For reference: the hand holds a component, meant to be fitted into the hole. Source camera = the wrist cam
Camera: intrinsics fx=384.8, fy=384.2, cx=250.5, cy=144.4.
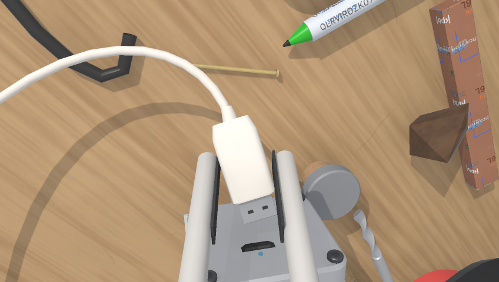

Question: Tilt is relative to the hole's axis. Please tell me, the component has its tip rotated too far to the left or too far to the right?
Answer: Too far to the right.

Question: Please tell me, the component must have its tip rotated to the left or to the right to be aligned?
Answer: To the left.

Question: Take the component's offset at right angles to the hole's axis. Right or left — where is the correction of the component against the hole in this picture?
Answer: Left

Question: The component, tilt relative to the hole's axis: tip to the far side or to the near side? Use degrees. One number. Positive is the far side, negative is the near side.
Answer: -25.2

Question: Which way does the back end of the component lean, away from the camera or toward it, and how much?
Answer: Away from the camera, 25.2 degrees.

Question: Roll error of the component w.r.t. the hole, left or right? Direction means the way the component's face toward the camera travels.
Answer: left

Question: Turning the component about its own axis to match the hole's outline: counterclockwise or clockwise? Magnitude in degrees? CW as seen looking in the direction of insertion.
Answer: counterclockwise, 11.5°

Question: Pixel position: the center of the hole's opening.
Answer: (257,246)

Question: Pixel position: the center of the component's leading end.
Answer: (261,218)

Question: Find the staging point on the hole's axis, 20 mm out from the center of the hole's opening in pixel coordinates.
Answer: (257,206)

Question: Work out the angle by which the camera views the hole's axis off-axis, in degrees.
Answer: 50.8°

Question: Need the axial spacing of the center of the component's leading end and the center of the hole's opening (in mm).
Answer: 14 mm

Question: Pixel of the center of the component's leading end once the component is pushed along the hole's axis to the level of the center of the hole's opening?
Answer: (261,245)

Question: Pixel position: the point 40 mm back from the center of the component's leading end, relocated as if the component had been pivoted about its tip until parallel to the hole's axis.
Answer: (260,129)
